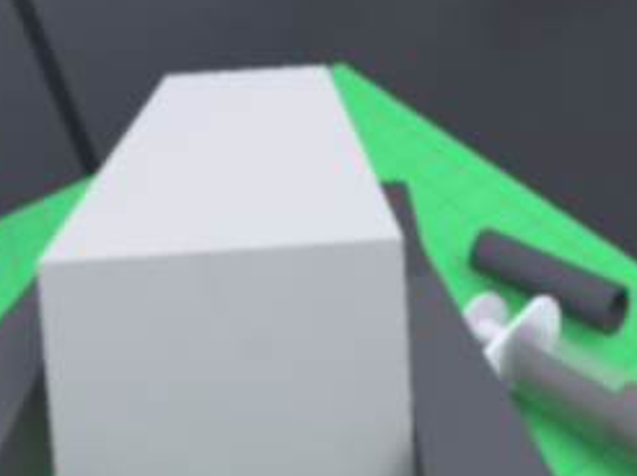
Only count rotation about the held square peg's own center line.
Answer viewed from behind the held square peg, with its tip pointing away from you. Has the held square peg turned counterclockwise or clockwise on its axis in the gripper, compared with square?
Counterclockwise
